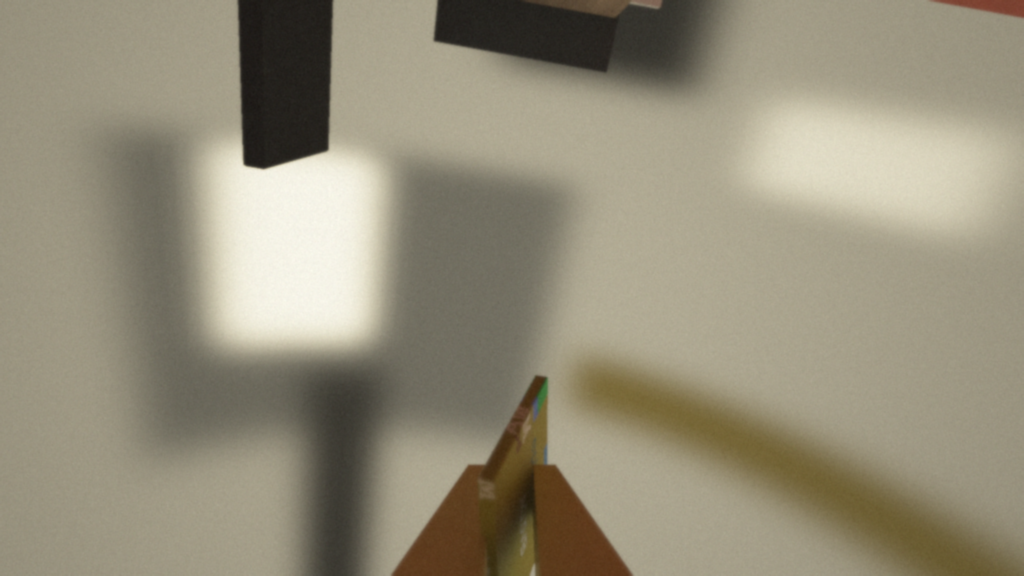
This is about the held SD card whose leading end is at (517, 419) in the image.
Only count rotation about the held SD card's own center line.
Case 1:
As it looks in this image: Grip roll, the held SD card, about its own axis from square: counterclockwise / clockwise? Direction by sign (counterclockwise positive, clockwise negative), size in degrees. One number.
-19
